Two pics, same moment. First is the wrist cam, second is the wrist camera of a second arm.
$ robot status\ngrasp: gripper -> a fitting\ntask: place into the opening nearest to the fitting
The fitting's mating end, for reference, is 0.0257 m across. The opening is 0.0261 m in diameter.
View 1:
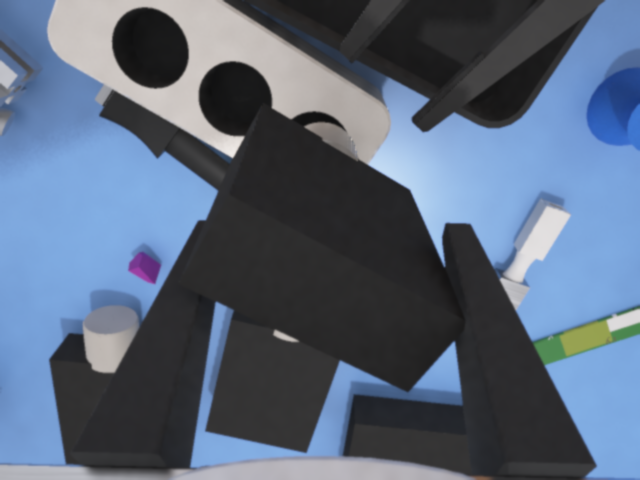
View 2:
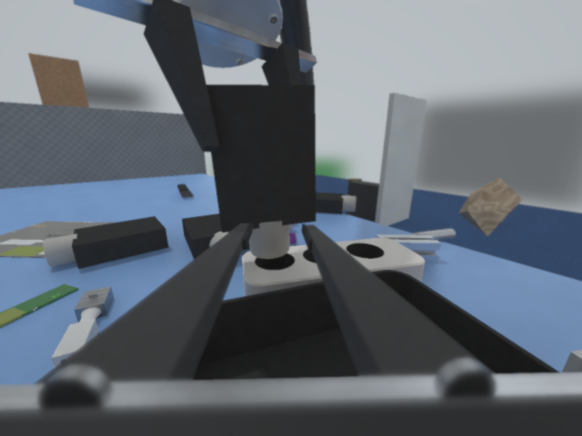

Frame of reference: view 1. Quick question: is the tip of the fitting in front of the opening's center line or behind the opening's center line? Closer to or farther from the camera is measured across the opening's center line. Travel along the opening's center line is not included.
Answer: behind
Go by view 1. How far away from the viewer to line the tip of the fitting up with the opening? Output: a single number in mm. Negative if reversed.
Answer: -0.9
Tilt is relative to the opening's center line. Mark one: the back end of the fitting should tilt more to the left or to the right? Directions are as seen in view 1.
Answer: left
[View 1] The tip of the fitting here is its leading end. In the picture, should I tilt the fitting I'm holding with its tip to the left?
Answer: No
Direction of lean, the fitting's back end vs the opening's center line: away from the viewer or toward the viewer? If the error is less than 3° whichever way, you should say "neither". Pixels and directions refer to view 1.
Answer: neither
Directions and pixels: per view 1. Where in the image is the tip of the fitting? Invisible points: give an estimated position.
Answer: [321, 156]
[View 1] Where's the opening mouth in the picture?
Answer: [314, 147]
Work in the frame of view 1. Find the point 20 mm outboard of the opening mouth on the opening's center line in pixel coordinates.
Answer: [312, 163]
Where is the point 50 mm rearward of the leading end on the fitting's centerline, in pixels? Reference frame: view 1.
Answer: [323, 214]
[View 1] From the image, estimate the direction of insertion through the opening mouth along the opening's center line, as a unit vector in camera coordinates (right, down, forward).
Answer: [0.03, -0.44, 0.90]
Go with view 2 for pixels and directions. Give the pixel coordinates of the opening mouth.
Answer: [274, 260]
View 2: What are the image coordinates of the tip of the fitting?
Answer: [270, 249]
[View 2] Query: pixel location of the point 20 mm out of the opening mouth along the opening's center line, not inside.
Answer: [274, 232]
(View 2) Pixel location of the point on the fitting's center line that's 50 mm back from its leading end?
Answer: [264, 172]
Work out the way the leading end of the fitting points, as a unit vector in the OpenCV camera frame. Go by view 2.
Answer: [0.04, 0.95, 0.31]
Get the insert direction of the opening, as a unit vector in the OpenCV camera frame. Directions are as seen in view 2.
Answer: [0.00, 0.95, 0.30]
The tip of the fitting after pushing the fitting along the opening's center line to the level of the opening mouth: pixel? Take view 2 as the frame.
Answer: [270, 260]
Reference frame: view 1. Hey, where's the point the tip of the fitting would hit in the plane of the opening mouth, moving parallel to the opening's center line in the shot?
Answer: [321, 150]
